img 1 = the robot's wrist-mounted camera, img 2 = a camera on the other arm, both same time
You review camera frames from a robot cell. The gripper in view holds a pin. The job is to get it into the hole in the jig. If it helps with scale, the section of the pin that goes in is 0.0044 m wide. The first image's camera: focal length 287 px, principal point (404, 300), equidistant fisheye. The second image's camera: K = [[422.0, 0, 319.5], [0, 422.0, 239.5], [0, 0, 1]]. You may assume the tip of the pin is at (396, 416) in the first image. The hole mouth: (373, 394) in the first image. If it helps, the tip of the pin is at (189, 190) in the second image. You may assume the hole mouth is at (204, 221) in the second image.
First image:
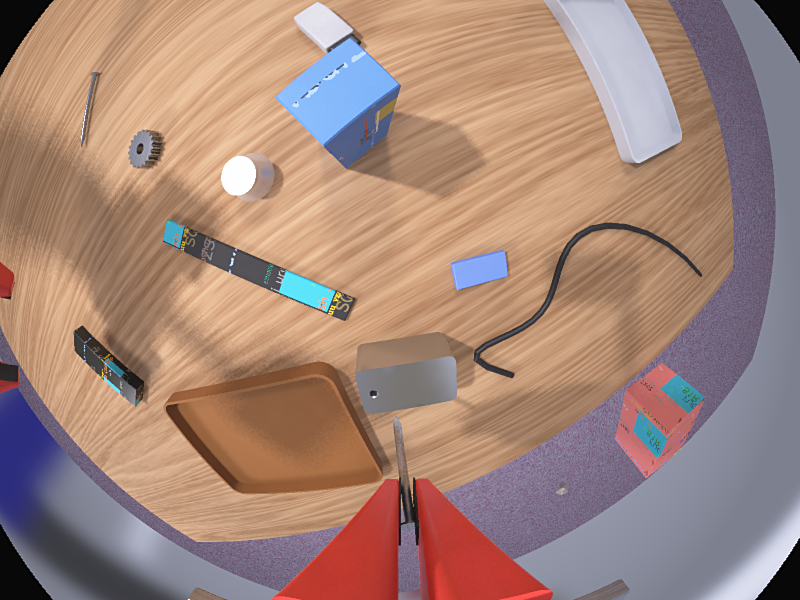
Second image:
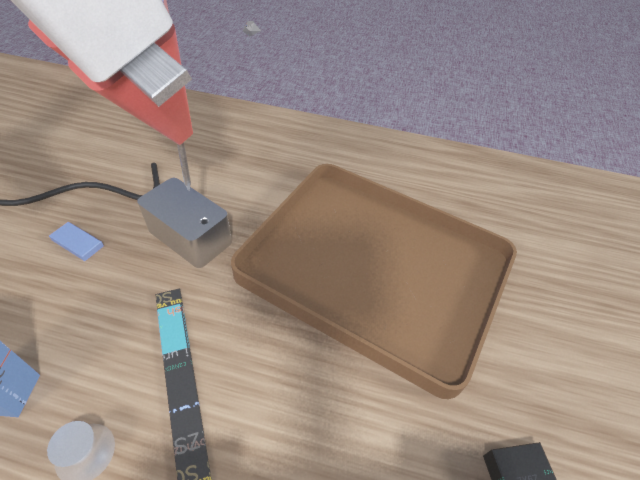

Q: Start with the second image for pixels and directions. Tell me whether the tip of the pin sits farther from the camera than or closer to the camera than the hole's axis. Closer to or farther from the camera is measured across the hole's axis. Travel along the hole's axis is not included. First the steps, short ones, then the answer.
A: The second image: tip at (189, 190), hole at (204, 221)
The first image: tip at (396, 416), hole at (373, 394)
Let g be the gap along the axis, d the offset away from the second image's camera, and s the offset to the right in the second image
s ≈ -4.9 mm
In the second image it looks 22.1 mm out along the axis: 0.69 g + 0.73 d + 0.01 s = 22.1
In the first image it looks 12.2 mm across the axis (right is positive): 0.92 d - 0.4 s = 12.2
Solving: g = 20.3 mm, d = 11.1 mm
Final answer: Farther
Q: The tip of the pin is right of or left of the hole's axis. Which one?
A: Left
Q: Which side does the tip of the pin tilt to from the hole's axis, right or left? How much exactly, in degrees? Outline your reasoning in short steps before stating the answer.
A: Tip at (189, 190)
30 mm back along its center line: (182, 154)
If it were straight, that would be at (180, 155)
The difference has a component of 2.7 px right
At about 1.68 px/mm, that's 2.7 / 1.68 = 1.6 mm
Its tail end leans asin(1.6 / 30) = 3° that way, so its tip points left
Final answer: Left, 3°
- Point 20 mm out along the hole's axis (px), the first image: (374, 416)
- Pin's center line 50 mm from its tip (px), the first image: (406, 494)
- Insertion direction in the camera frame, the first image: [-0.11, -0.36, 0.93]
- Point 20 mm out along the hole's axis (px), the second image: (199, 200)
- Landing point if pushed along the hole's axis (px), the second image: (194, 211)
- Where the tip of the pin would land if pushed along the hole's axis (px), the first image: (393, 393)
